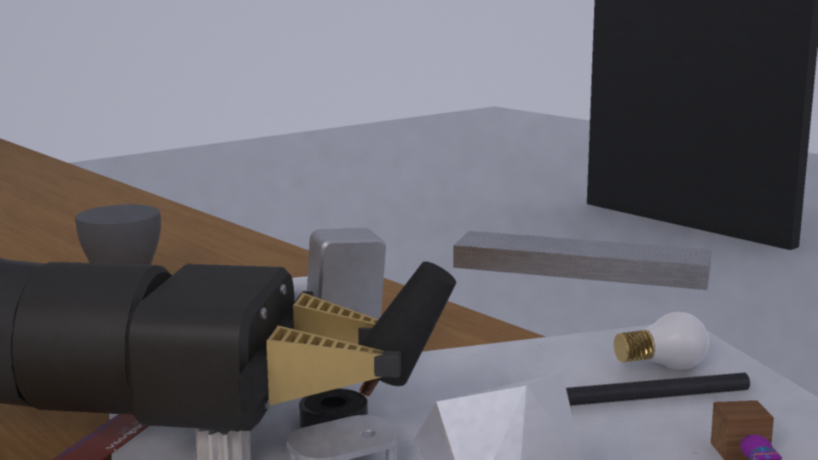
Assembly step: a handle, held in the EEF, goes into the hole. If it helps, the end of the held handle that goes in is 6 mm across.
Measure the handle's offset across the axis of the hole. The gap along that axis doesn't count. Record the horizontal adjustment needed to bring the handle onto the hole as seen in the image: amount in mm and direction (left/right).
1 mm right
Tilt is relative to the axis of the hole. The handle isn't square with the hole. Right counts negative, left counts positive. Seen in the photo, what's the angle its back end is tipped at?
-30°
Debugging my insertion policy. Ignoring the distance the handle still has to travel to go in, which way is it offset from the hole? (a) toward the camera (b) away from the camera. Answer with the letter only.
b
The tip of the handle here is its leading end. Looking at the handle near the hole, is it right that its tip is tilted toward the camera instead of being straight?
No
